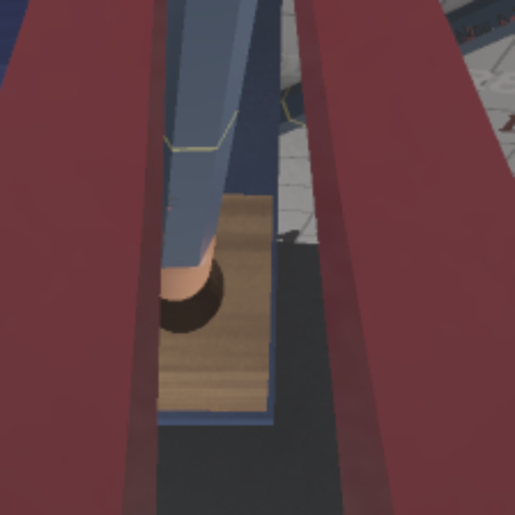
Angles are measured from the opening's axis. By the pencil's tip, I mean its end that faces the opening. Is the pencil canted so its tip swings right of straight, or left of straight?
Left

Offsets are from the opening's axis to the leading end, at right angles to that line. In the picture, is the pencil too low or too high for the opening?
It's too low in the picture.
